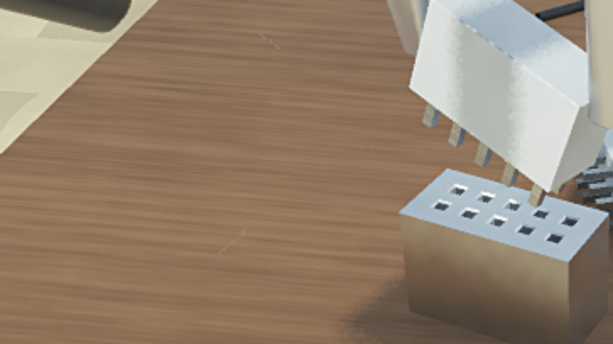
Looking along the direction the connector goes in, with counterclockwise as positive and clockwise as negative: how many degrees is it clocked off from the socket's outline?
-11°

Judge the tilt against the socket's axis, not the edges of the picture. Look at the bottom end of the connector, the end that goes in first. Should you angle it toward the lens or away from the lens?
toward

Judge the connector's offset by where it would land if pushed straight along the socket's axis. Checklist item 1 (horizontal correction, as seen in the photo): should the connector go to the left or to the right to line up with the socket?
Right

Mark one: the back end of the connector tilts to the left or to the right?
right

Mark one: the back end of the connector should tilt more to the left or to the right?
left

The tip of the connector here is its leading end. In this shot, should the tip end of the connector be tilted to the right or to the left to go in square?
It should be tilted to the right.

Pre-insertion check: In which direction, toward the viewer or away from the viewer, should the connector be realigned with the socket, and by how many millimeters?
Away from the viewer, 15 mm

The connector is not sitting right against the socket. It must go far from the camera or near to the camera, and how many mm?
Far from the camera, by 15 mm.

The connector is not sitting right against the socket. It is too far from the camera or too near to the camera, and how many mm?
Too near to the camera, by 15 mm.
